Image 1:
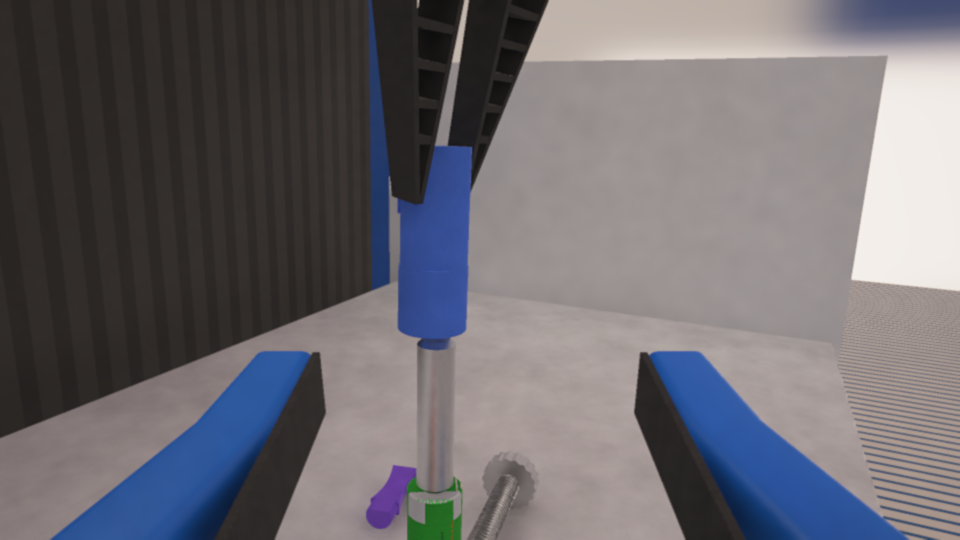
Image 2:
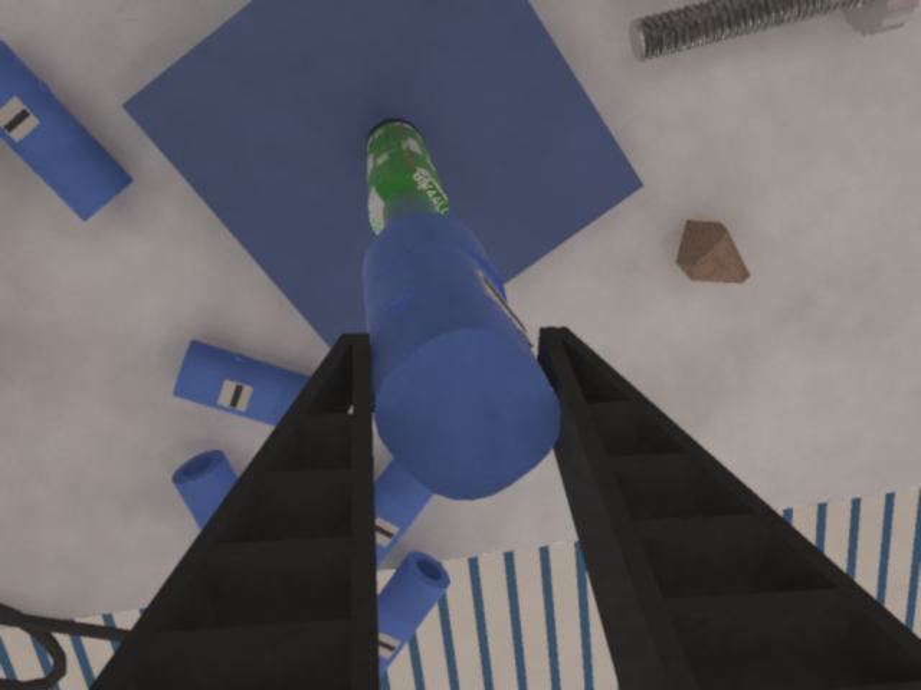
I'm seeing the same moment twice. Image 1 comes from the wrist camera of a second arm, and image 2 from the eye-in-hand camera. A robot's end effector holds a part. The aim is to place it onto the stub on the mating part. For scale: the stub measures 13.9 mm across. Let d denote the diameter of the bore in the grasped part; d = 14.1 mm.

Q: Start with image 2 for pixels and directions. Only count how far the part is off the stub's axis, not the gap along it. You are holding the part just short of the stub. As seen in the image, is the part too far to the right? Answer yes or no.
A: Yes
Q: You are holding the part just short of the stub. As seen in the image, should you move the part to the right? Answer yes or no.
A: No
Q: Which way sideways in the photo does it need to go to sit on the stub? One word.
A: left
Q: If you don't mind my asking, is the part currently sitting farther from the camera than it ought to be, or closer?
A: closer
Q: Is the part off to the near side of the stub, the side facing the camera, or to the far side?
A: near
